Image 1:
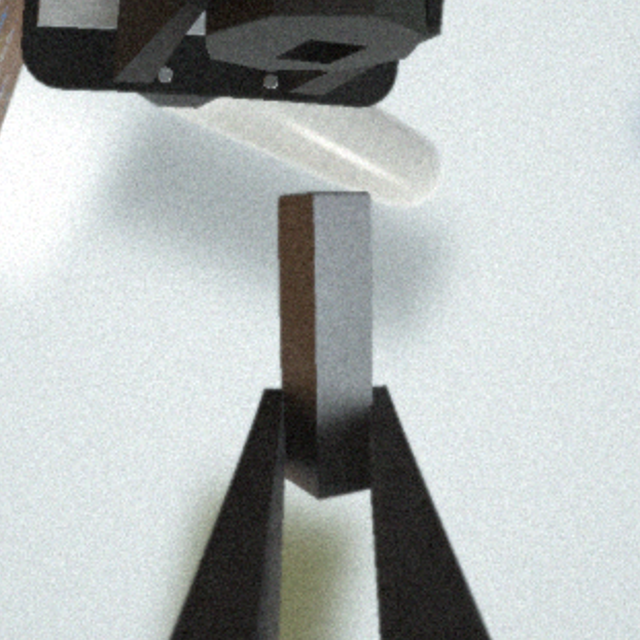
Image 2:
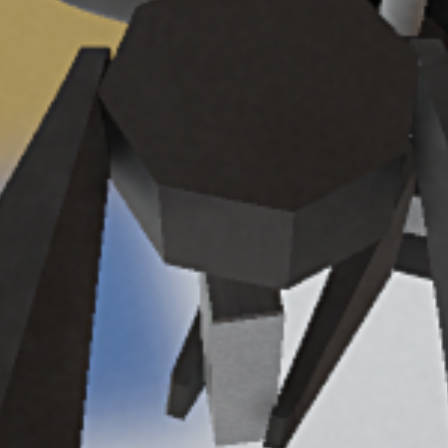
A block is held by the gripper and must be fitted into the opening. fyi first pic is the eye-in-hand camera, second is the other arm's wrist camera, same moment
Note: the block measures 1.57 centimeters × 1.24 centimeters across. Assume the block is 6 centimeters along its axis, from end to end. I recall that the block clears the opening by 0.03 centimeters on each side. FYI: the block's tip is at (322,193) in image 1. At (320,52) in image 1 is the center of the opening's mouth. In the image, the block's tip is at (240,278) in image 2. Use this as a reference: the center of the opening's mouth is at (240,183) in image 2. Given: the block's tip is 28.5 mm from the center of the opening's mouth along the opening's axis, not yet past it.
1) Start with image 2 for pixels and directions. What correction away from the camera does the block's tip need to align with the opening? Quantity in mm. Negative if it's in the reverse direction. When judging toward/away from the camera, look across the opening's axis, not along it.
-0.1
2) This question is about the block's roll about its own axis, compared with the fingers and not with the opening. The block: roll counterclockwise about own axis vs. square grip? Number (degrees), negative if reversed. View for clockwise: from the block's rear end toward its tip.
-29
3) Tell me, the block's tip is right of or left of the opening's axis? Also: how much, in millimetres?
right, 0.1 mm
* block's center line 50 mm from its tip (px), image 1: (326,441)
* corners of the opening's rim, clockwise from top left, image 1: (273,58), (310,39), (369,46), (328,64)
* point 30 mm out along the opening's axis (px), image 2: (239,283)
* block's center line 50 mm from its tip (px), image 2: (239,394)
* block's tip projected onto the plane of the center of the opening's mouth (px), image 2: (241,182)
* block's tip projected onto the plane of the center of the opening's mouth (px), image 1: (319,52)
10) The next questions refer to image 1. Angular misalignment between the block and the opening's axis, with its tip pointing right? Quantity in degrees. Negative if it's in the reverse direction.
0
